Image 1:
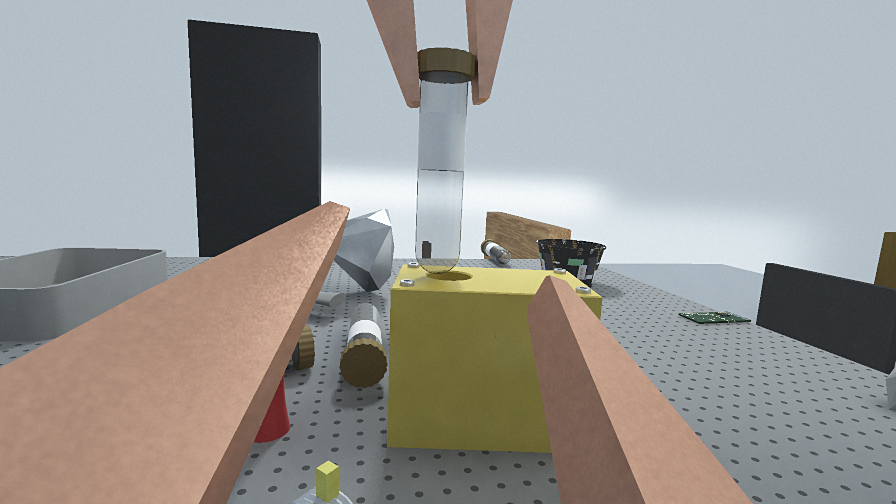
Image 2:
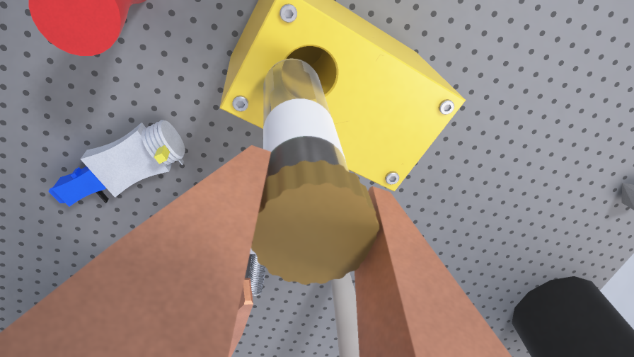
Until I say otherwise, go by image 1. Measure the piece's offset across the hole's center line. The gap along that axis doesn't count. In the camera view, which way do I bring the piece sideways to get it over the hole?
To the right

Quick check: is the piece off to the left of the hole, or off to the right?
It's off to the left.

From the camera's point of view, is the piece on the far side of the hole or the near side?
The near side

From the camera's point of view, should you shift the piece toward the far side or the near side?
The far side

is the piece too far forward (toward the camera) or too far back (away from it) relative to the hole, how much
too far forward, 4.1 mm
